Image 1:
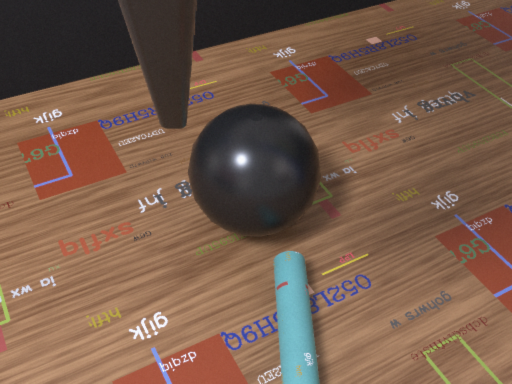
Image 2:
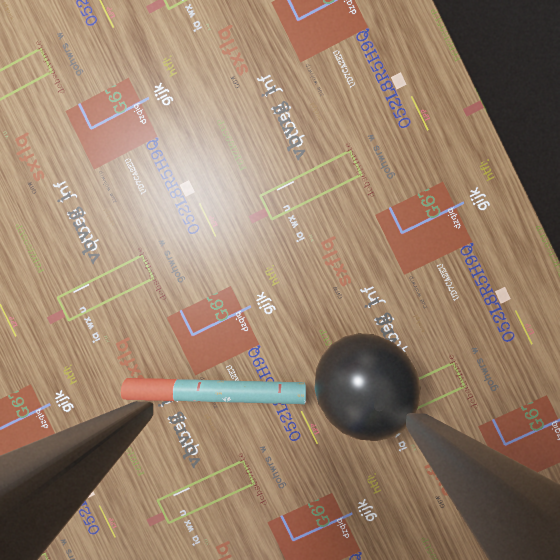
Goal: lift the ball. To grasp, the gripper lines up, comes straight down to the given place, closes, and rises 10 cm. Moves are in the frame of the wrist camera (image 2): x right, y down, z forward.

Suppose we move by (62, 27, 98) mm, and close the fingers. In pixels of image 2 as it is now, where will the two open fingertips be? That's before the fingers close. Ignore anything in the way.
(307, 389) and (441, 395)

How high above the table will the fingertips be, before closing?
43 mm

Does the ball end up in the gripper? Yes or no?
Yes

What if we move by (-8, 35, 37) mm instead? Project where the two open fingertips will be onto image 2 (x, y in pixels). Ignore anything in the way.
(167, 453) and (355, 462)

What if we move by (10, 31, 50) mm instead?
(211, 429) and (385, 437)
